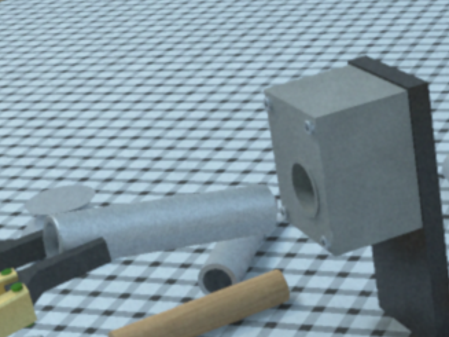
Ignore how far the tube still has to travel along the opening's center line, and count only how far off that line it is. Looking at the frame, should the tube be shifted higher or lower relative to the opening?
Higher
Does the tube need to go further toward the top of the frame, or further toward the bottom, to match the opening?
Further toward the top
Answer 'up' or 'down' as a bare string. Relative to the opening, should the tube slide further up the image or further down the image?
up
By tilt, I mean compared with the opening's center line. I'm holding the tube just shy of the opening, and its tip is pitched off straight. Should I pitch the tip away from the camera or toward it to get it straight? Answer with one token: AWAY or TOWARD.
TOWARD
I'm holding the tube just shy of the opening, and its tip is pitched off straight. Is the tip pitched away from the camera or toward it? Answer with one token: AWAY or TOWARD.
AWAY
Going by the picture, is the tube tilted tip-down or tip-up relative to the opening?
tip-down
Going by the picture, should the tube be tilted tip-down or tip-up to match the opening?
tip-up
